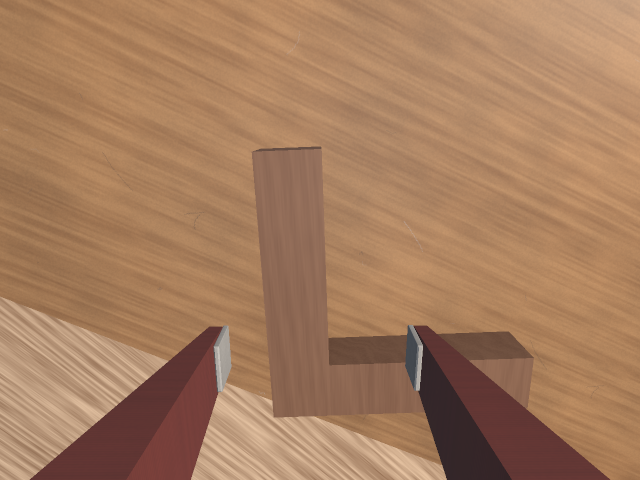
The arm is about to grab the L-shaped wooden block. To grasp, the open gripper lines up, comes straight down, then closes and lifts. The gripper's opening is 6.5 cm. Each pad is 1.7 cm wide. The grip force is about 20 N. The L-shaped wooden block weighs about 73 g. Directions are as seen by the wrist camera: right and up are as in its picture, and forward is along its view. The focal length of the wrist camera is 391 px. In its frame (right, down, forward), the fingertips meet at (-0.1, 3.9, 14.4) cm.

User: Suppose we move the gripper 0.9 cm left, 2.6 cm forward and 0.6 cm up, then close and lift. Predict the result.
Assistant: It's held firmly, and lifts cleanly.

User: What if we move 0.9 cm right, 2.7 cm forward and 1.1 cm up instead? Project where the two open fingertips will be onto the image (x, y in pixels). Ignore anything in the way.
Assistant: (265, 304) and (413, 304)

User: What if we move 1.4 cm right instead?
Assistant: (267, 346) and (443, 345)
